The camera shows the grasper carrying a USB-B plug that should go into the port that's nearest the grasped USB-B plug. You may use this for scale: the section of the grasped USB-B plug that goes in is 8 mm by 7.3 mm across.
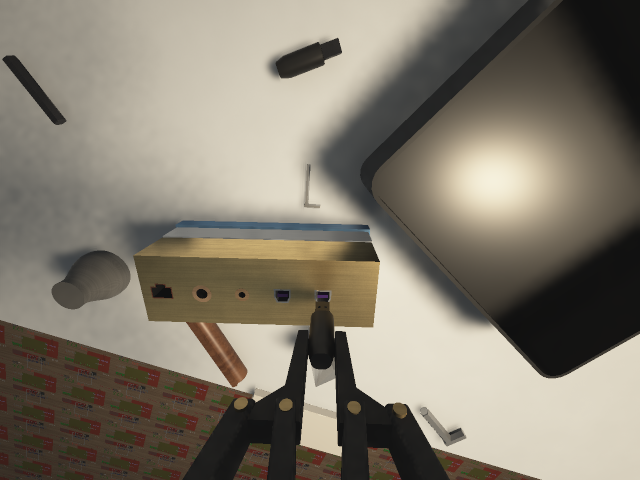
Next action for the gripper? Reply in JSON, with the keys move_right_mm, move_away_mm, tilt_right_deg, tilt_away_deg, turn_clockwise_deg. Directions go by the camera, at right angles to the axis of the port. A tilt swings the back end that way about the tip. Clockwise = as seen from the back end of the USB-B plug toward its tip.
{"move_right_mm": 0.0, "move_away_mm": 0.0, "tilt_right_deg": 0, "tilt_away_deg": 0, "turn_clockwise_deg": 0}
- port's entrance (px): (322, 297)
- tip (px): (322, 306)
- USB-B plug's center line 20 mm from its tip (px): (321, 329)
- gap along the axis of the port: 10.3 mm
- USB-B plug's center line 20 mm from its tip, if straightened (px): (322, 329)
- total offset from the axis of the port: 0.0 mm
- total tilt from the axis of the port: 0 degrees
